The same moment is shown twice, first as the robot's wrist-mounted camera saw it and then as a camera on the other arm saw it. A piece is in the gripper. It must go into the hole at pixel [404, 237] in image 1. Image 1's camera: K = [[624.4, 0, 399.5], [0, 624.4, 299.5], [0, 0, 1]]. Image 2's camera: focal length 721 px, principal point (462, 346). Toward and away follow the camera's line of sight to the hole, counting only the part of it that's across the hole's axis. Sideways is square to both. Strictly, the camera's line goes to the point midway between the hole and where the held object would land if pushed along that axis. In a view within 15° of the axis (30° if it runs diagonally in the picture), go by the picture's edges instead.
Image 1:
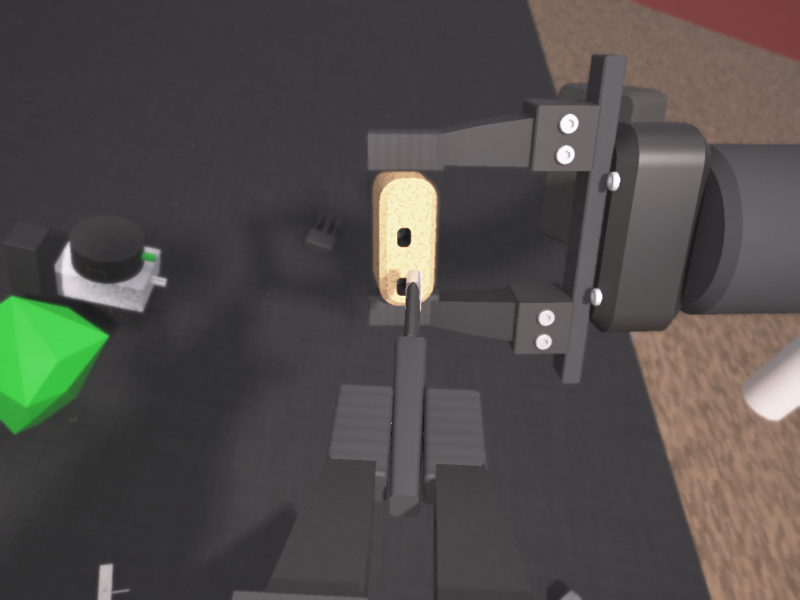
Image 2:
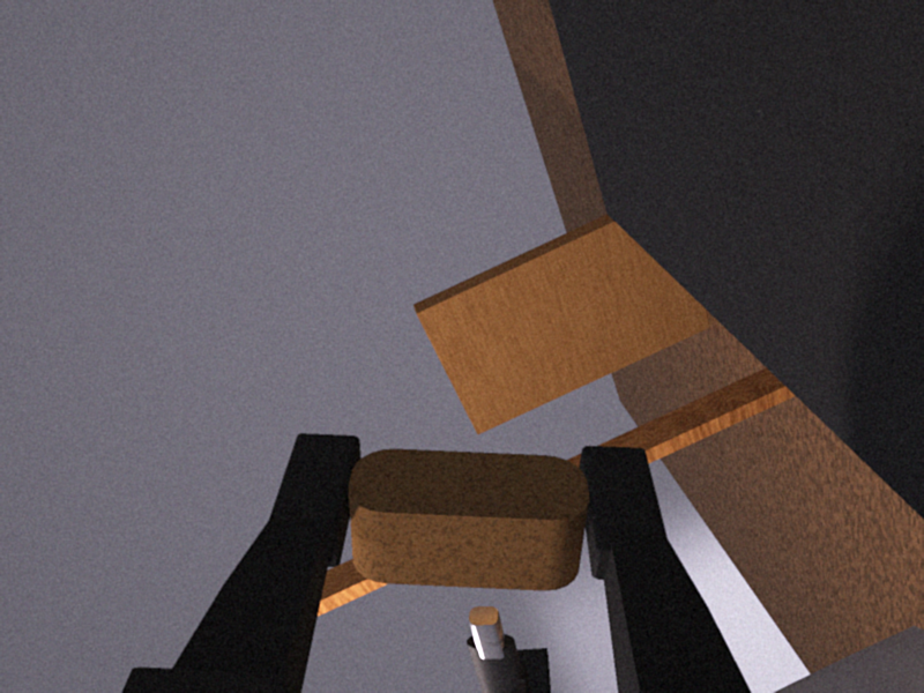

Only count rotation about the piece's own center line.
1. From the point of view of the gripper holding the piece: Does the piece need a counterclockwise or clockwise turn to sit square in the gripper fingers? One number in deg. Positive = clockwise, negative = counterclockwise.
3
